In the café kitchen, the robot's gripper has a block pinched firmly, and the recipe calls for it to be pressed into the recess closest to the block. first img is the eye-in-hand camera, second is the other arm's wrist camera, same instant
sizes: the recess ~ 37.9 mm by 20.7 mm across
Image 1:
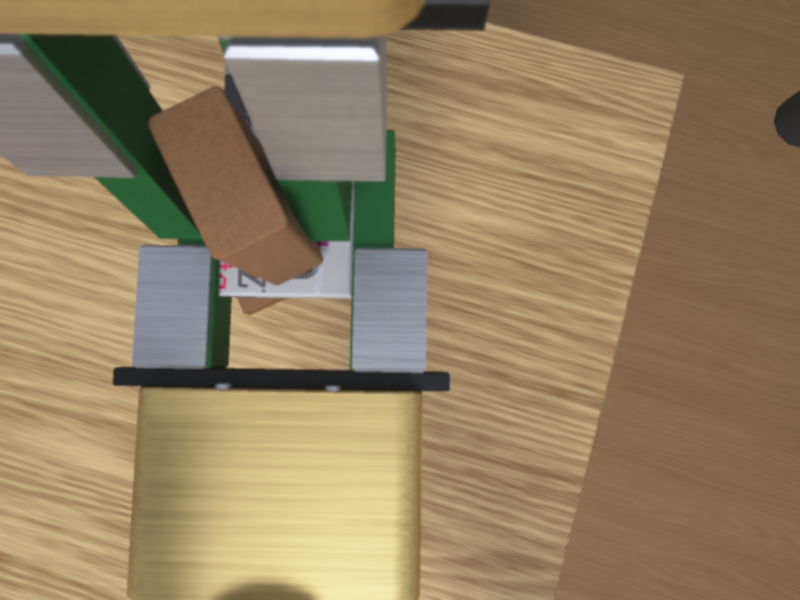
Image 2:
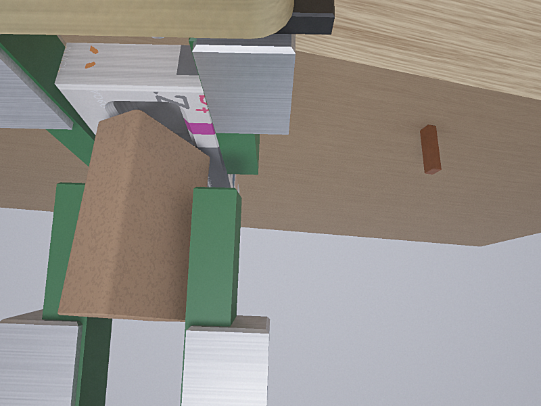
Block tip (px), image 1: (275, 225)
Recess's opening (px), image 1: (283, 214)
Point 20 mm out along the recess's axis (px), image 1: (267, 201)
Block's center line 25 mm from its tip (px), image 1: (255, 206)
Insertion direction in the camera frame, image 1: [0.01, 0.03, 1.00]
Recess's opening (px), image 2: (159, 138)
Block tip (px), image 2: (158, 141)
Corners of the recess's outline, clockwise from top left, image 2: (108, 104), (176, 106), (198, 164), (146, 163)
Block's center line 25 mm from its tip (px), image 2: (148, 212)
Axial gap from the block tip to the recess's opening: 0.36 cm
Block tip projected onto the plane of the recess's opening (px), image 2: (160, 132)
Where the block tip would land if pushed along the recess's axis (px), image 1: (278, 227)

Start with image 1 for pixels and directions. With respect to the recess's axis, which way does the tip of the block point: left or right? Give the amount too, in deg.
1 deg left

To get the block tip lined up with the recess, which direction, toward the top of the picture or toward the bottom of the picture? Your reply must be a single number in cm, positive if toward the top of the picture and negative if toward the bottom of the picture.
+0.43

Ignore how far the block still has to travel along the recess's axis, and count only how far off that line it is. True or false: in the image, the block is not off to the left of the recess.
False

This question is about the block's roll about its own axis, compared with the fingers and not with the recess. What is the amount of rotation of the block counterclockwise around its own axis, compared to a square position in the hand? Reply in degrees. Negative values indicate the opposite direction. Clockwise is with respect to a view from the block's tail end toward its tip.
+28

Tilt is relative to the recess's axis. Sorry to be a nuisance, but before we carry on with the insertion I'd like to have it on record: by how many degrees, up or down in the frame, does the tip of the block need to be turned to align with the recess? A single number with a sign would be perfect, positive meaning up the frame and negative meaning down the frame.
+3°

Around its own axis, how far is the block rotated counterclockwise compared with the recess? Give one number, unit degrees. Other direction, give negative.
+28

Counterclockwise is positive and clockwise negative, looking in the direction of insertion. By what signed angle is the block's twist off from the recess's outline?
+28°
